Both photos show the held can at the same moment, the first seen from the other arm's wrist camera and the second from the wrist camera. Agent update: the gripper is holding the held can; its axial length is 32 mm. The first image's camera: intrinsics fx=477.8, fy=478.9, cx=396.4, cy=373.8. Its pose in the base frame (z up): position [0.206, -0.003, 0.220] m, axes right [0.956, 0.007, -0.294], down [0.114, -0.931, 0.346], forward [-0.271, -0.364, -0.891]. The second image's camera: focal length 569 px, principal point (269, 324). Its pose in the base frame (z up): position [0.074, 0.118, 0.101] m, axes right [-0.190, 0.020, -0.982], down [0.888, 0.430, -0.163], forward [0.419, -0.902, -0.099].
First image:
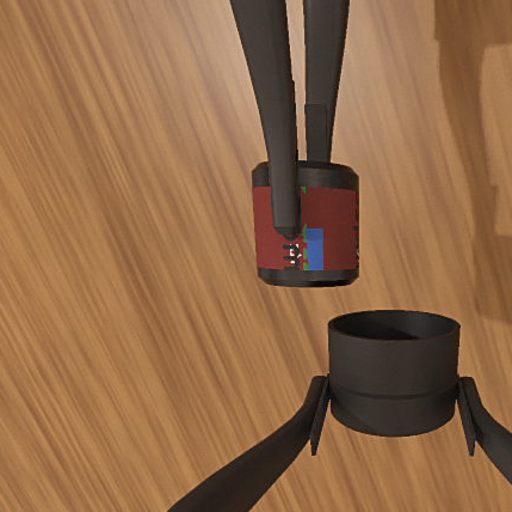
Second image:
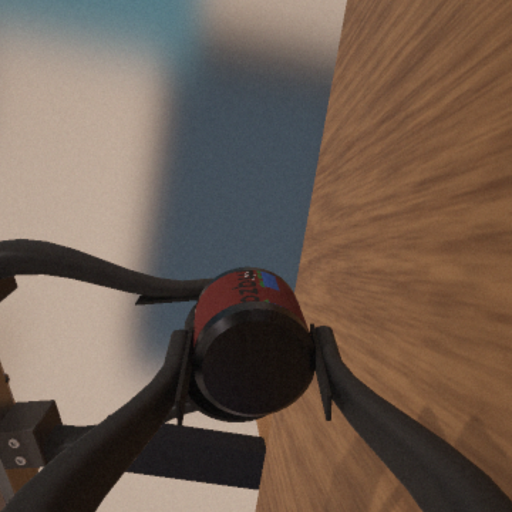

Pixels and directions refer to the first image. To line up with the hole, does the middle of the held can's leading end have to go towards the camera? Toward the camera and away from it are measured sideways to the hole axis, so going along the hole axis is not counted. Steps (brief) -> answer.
The first image: leading end at (309, 282), hole at (394, 323)
The second image: leading end at (246, 313), hole at (237, 373)
Let g be the gap along the axis, d the offset away from the first image's camera, and s the offset to the right in the first image
s ≈ -24.7 mm
In the first image it looks 11.5 mm out along the axis: 0.97 g + 0.23 d + 0.02 s = 11.5
In the second image it looks 2.8 mm across the axis (right is positive): 0.98 d + 0.22 s = 2.8
Solving: g = 10.4 mm, d = 8.4 mm
Final answer: Yes
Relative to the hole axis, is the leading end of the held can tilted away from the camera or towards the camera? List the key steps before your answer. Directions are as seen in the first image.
If it were straight, the held can would be seen about 81° from end-on
It's seen about 84° from end-on
Its tail end leans 84 - 81 = 3° away from the camera, so its leading end points towards the camera
Final answer: Towards
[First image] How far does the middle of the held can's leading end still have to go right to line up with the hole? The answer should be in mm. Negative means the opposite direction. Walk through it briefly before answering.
Leading end at (309, 282), hole at (394, 323)
Gap along the axis ≈ 10.4 mm
Pushed straight in, it lands at (310, 317)
Its miss has a component of 83.2 px left
Scale that way ≈ 3.37 px/mm
Offset = 83.2 / 3.37 = 24.7 mm
Final answer: 24.7
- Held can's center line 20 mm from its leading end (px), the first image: (307, 211)
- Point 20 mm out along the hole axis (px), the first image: (395, 252)
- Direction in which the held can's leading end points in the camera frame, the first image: [-0.02, 0.96, 0.28]
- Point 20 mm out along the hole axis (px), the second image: (237, 408)
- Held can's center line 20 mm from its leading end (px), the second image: (252, 346)
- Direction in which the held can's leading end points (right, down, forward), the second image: [-0.11, -0.43, 0.90]
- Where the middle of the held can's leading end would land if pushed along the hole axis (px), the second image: (246, 298)
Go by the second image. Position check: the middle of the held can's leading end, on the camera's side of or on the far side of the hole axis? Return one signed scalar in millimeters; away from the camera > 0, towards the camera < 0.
-25.9
